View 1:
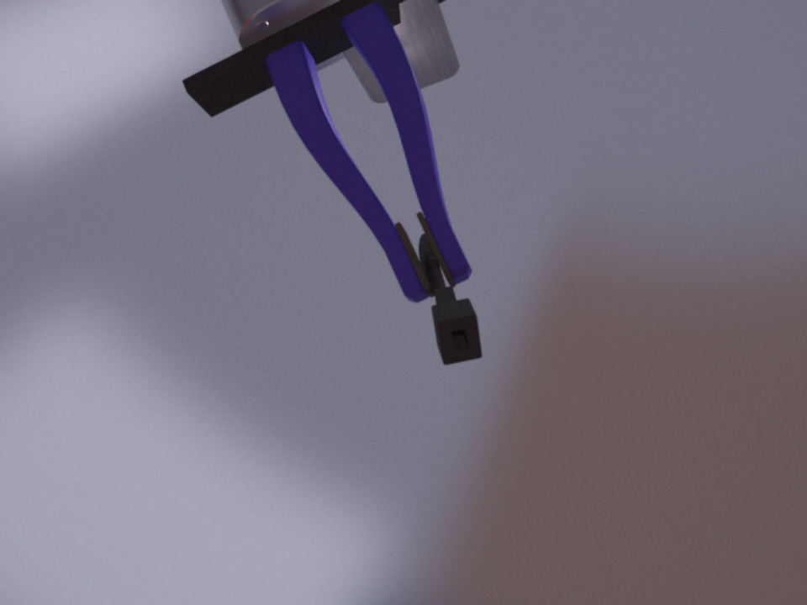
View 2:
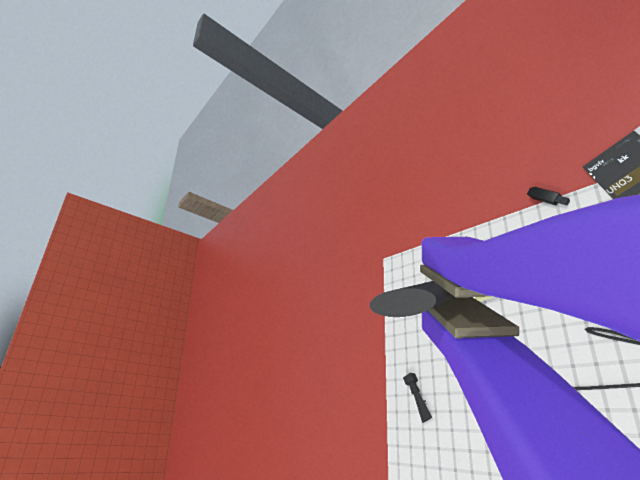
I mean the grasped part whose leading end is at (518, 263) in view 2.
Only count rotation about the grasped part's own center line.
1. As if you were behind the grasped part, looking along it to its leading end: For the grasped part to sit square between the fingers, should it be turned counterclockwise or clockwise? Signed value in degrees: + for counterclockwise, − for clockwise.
-16

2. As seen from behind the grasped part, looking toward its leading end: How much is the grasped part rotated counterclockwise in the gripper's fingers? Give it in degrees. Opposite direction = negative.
16
